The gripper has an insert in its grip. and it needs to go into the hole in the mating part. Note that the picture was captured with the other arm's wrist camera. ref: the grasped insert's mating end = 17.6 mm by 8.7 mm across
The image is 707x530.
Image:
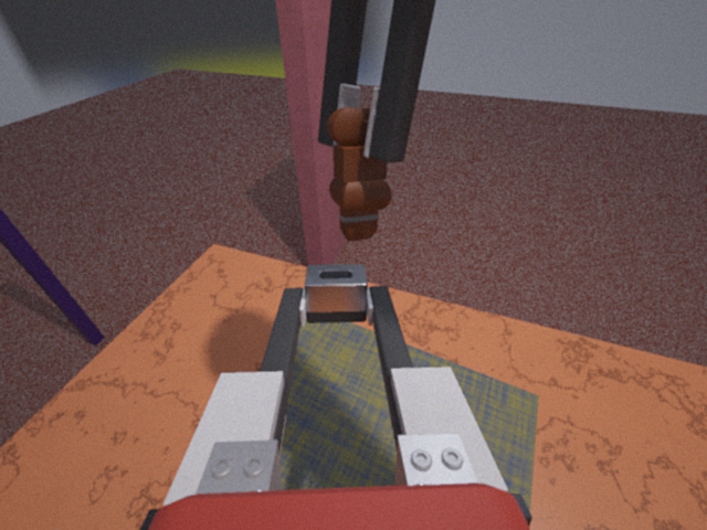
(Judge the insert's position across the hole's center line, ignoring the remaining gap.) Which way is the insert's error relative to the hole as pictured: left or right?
Right
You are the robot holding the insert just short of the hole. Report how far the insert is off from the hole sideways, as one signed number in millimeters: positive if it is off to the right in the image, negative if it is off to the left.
+11.4 mm
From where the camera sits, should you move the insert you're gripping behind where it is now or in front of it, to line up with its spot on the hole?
Behind
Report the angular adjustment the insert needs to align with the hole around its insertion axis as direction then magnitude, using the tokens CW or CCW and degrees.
CW 18
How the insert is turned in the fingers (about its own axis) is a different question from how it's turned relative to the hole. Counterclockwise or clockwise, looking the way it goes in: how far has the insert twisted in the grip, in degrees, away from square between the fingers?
clockwise, 25 degrees
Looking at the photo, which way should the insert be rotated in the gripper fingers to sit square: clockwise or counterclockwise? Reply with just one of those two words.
counterclockwise
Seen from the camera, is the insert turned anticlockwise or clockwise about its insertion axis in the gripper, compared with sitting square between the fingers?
Clockwise
